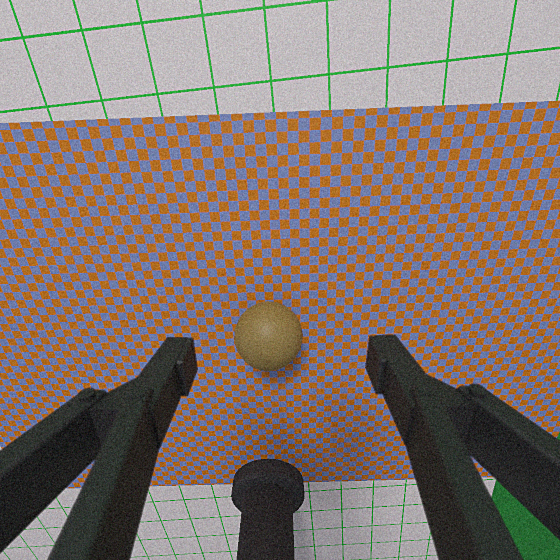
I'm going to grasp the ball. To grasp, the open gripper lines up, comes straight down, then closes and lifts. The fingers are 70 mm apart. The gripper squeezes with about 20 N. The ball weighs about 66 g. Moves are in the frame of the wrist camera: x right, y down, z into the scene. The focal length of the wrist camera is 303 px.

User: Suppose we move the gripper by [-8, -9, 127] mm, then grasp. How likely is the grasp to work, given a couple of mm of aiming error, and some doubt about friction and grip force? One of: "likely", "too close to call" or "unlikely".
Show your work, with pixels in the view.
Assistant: Open fingertips: [228, 305] and [313, 304]
Their height above the table: 32 mm
Way in: clear.
The fingers overlap it by 17 mm from their tips.
They only catch its edge, so the first finger pushes it aside.
Answer: unlikely

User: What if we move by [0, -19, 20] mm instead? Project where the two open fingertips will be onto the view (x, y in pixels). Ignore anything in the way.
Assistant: [207, 303] and [354, 301]

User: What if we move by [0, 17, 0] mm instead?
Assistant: [196, 394] and [366, 392]

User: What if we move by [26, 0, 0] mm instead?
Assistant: [260, 353] and [430, 351]
